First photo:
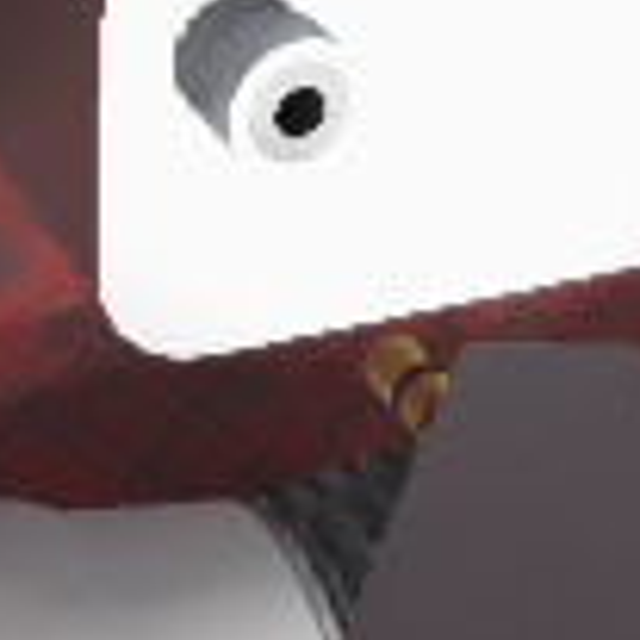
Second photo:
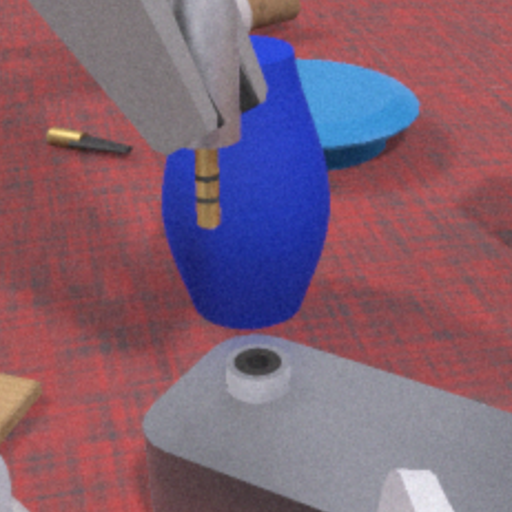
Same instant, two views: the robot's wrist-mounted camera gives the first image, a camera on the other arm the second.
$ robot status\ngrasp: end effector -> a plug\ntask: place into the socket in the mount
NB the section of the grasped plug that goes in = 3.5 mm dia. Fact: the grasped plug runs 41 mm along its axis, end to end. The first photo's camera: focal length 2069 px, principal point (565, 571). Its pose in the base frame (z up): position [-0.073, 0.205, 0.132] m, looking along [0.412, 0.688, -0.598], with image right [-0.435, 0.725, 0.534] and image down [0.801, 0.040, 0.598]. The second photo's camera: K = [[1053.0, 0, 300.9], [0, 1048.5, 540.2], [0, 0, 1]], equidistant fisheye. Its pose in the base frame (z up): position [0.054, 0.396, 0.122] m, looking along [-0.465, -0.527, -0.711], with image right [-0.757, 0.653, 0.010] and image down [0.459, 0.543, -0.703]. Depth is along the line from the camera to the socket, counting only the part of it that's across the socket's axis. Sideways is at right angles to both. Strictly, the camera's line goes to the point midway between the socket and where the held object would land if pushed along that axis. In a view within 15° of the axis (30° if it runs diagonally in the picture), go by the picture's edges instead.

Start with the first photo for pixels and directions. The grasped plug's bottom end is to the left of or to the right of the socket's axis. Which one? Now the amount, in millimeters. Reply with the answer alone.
Left, 6.6 mm
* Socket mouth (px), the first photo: (300, 112)
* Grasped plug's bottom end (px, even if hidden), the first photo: (386, 356)
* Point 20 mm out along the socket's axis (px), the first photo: (449, 263)
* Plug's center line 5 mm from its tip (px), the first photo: (425, 397)
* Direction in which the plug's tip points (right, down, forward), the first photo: [-0.51, -0.54, 0.67]
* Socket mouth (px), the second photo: (257, 361)
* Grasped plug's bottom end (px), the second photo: (208, 225)
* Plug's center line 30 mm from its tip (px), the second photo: (203, 33)
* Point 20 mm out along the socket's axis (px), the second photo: (255, 256)
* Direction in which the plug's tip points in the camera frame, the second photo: [-0.01, 0.77, 0.64]
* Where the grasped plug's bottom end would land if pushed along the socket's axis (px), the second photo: (215, 357)
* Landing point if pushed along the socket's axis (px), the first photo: (206, 157)
